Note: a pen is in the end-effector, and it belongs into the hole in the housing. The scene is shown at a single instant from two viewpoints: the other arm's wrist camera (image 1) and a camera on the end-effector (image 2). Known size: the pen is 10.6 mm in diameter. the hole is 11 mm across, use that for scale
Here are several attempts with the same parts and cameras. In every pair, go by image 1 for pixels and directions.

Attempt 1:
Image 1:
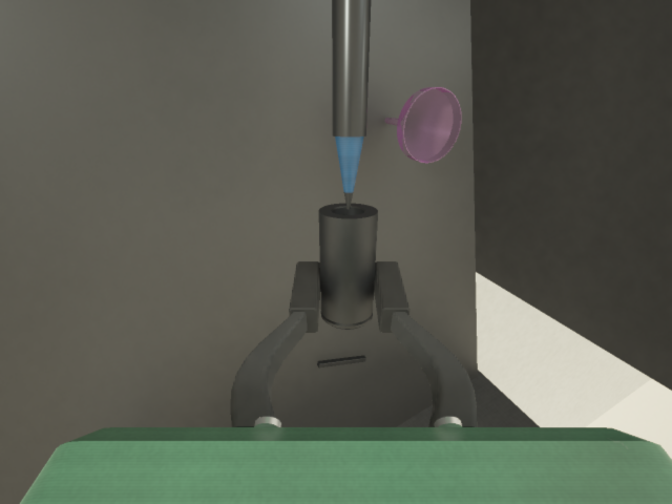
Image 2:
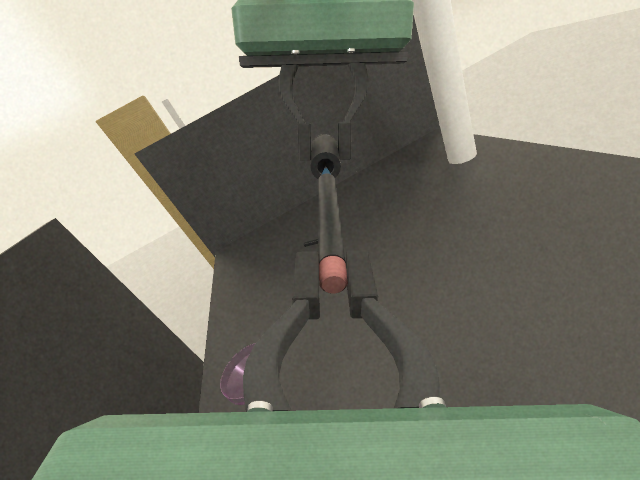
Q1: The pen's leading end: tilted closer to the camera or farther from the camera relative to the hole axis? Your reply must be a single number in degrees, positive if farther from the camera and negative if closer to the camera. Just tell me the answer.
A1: 0.0
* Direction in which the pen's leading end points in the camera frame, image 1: [0.00, 0.92, 0.40]

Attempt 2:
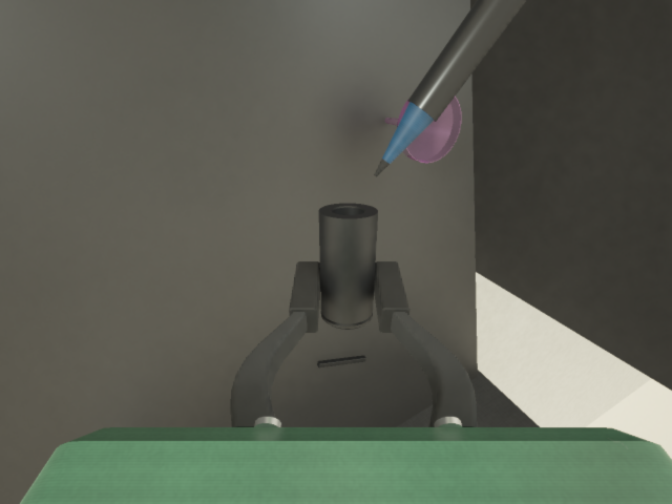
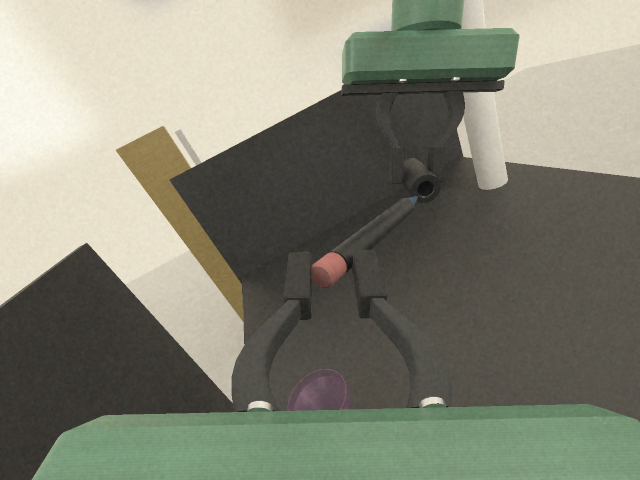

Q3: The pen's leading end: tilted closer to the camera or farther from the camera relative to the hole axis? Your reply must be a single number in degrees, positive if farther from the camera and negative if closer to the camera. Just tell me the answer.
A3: +1.9
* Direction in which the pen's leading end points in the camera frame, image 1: [-0.55, 0.73, 0.40]

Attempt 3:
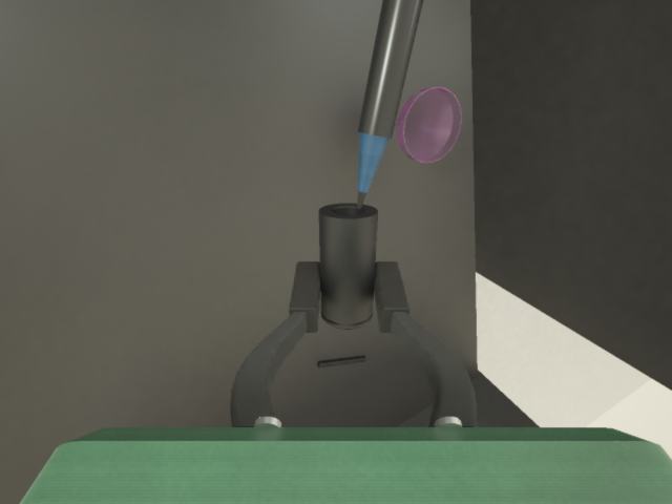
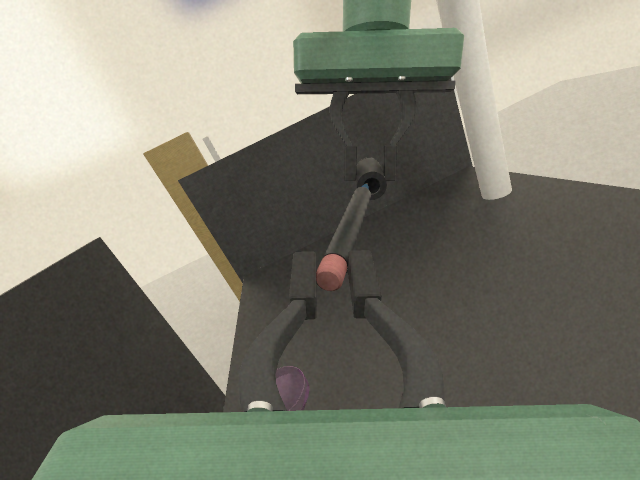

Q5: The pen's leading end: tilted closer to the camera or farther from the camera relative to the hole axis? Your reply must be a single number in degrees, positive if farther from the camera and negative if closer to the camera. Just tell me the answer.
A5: -1.1
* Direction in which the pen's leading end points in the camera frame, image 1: [-0.18, 0.91, 0.39]

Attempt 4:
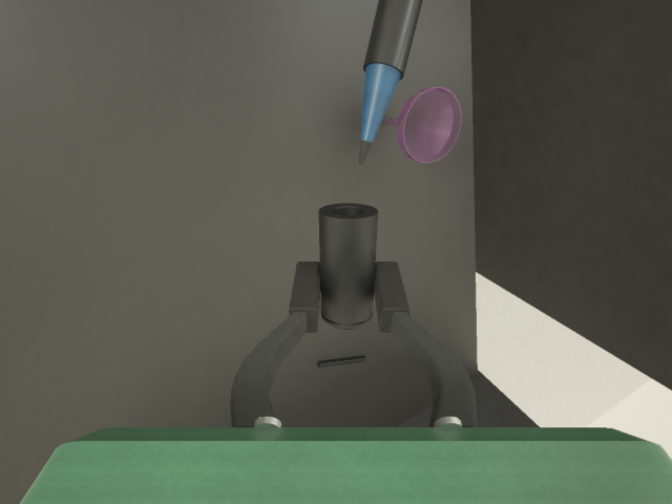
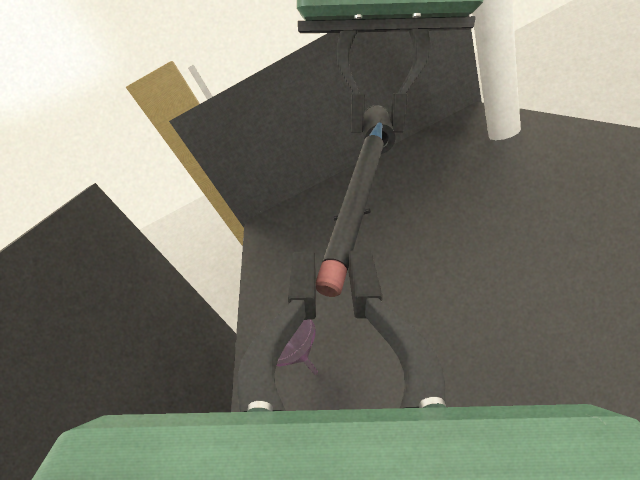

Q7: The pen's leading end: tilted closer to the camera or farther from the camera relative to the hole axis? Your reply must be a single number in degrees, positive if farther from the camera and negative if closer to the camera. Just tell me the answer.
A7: -15.1
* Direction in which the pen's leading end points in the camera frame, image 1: [-0.23, 0.96, 0.16]
